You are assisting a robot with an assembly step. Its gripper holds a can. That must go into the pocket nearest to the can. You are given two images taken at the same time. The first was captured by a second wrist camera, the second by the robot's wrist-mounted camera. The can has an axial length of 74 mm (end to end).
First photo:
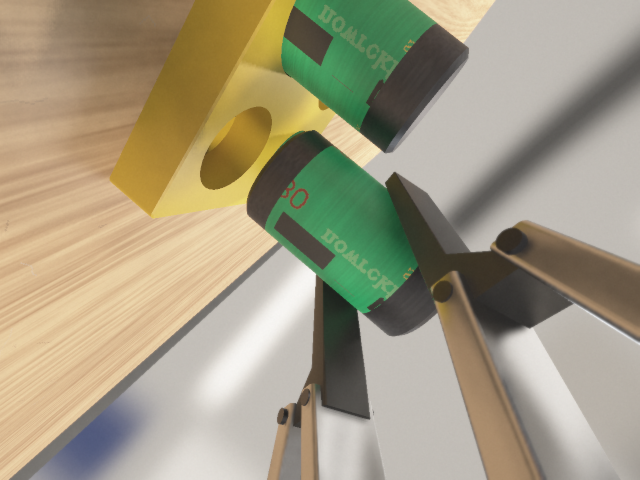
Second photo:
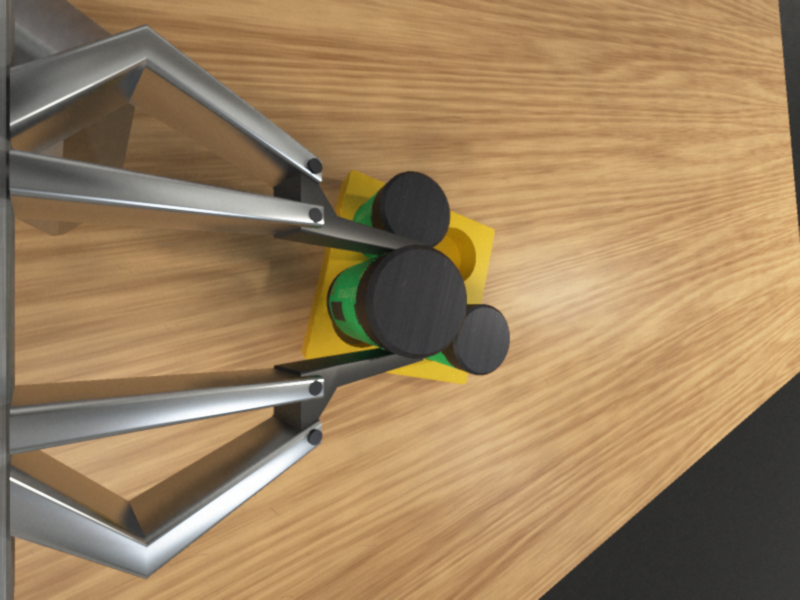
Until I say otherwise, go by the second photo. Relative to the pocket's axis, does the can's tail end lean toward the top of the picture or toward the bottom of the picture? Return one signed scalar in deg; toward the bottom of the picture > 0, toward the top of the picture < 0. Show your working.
Leading end at (362, 301)
50 mm back along its center line: (396, 301)
If it were straight, that would be at (396, 301)
The difference has a component of 0.0 px toward the bottom of the picture
At about 2.28 px/mm, that's 0.0 / 2.28 = 0.0 mm
Its tail end leans asin(0.0 / 50) = 0° that way
Answer: 0
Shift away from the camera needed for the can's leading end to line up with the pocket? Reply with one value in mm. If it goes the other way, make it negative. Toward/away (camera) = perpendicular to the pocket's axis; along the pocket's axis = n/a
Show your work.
The second photo: leading end at (362, 301), pocket at (363, 315)
The first photo: leading end at (280, 173), pocket at (238, 151)
Let g be the gap along the axis, d the offset away from the second photo's camera, and s the offset downward in the second photo
s ≈ -8.4 mm
In the second photo it looks -1.9 mm out along the axis: 0.31 g + 0.95 d + 0.06 s = -1.9
In the first photo it looks 17.1 mm out along the axis: 0.9 g + 0.39 d + 0.17 s = 17.1
Solving: g = 24.7 mm, d = -9.5 mm
Answer: +9.5
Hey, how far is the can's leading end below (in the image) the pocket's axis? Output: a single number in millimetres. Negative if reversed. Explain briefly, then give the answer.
Leading end at (362, 301), pocket at (363, 315)
Gap along the axis ≈ 24.6 mm
Pushed straight in, it lands at (351, 301)
Its miss has a component of 12.7 px toward the top of the picture
Scale that way ≈ 1.51 px/mm
Offset = 12.7 / 1.51 = 8.4 mm
Answer: -8.4
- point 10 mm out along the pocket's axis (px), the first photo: (255, 165)
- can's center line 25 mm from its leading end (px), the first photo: (328, 213)
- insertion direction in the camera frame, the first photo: [-0.76, -0.65, 0.05]
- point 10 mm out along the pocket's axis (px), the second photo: (368, 315)
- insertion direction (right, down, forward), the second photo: [-0.41, 0.00, 0.91]
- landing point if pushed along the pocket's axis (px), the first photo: (234, 134)
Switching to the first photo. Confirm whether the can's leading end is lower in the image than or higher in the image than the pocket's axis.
higher
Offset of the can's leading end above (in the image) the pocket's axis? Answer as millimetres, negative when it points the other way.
+4.3
